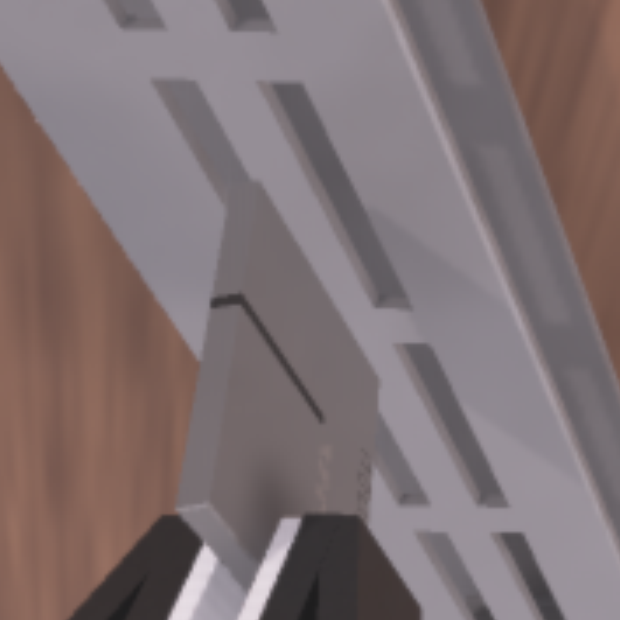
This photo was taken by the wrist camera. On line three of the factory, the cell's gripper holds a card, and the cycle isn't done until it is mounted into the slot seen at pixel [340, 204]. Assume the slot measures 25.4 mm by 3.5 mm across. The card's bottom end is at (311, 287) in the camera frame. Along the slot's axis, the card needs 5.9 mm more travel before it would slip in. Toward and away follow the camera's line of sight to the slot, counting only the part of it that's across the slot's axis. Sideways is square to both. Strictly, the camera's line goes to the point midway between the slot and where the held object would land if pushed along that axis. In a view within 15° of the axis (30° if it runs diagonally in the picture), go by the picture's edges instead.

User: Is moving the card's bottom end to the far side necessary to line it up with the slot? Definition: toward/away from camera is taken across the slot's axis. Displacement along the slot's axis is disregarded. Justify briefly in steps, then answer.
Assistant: Leading end at (311, 287), slot at (340, 204)
Gap along the axis ≈ 5.9 mm
Pushed straight in, it lands at (334, 238)
Its miss has a component of 34.6 px to the far side
Scale that way ≈ 7.66 px/mm
Offset = 34.6 / 7.66 = 4.5 mm
Answer: No
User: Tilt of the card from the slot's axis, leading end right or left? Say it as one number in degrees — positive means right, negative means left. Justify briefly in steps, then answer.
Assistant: Leading end at (311, 287)
20 mm back along its center line: (288, 474)
If it were straight, that would be at (221, 476)
The difference has a component of 59.4 px right
At about 14.89 px/mm, that's 59.4 / 14.89 = 4.0 mm
Its back end leans asin(4.0 / 20) = 12° that way, so its leading end points left
Answer: -12
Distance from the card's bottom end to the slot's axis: 4.6 mm
